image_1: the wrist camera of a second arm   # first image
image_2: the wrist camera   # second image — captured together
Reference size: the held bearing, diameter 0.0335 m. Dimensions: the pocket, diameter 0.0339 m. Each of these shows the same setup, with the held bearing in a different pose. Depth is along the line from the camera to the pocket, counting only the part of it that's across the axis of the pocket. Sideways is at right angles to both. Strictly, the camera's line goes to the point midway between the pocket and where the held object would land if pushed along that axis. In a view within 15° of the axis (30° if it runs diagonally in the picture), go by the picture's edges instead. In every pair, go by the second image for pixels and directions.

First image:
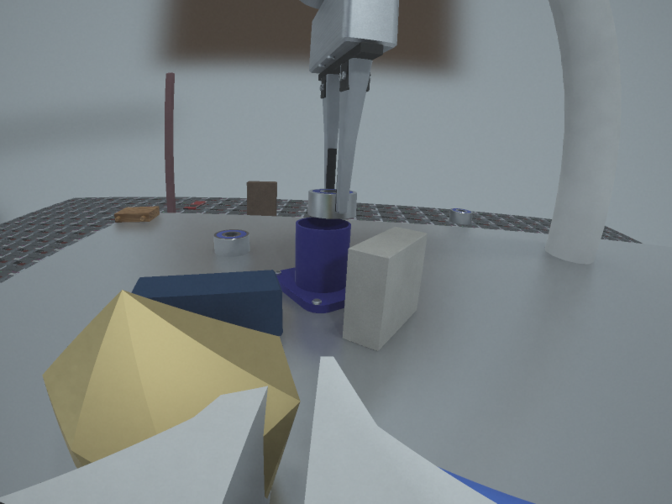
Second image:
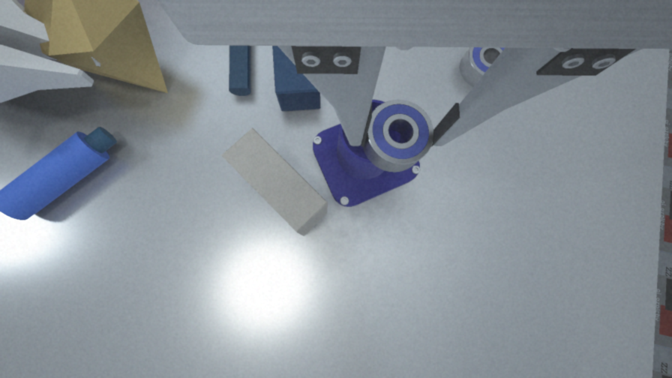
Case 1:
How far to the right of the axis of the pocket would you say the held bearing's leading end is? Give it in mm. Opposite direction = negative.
12.5
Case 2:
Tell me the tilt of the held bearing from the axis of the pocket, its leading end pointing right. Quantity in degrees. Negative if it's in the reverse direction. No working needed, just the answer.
-2
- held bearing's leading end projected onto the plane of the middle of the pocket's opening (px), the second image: (391, 144)

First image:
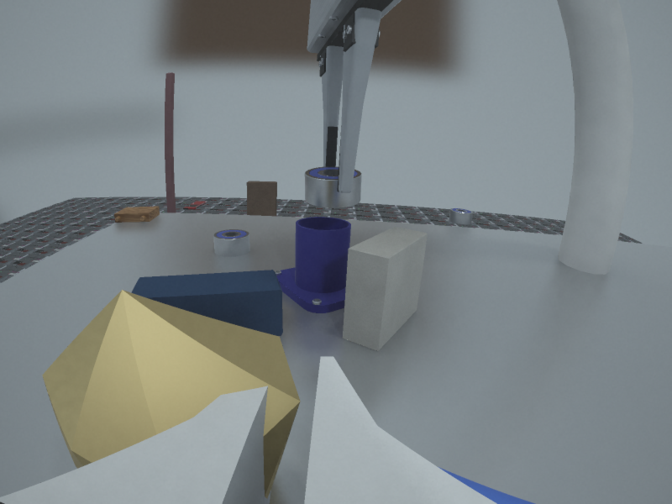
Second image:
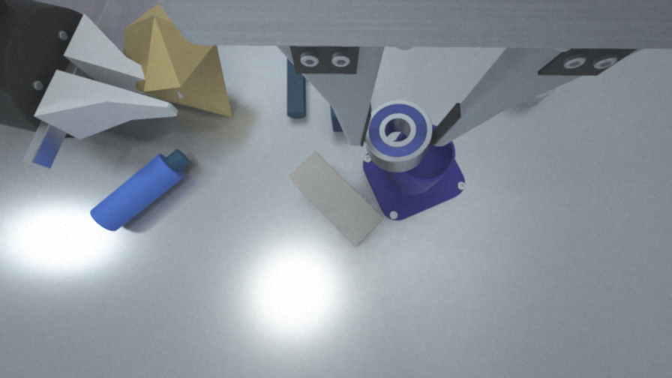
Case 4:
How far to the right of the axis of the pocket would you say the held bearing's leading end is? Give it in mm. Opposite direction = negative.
-15.9
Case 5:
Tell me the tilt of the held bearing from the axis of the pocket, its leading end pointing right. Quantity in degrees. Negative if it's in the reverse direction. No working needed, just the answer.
8
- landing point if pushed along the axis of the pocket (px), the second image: (392, 154)
